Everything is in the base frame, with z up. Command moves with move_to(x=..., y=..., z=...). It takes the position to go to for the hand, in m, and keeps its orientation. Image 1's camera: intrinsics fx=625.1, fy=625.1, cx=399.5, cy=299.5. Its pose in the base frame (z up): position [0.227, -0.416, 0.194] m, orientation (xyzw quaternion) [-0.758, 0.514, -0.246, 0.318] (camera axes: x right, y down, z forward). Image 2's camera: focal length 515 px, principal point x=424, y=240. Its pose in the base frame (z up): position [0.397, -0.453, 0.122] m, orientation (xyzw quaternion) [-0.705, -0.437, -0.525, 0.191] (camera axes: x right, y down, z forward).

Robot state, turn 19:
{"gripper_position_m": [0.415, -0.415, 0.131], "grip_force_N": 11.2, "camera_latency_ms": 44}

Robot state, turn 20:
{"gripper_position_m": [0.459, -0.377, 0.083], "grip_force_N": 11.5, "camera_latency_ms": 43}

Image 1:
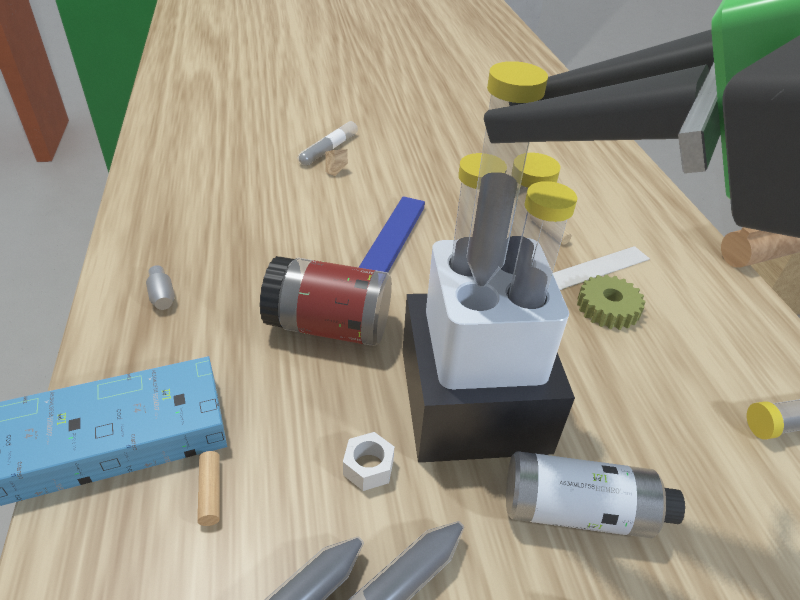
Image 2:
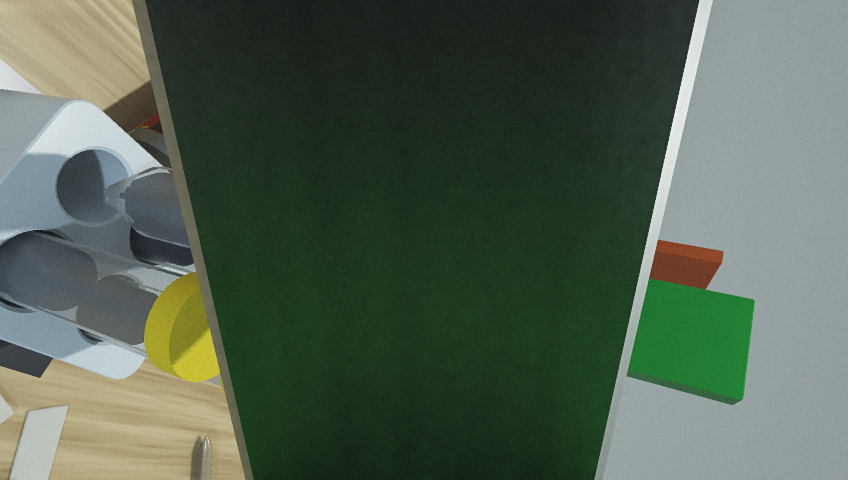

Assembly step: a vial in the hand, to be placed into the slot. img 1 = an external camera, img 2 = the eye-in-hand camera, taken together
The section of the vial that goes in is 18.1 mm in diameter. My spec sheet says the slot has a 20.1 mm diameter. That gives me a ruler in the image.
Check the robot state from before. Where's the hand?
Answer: [0.459, -0.377, 0.083]

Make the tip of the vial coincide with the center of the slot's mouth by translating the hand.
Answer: move_to(x=0.459, y=-0.376, z=0.075)
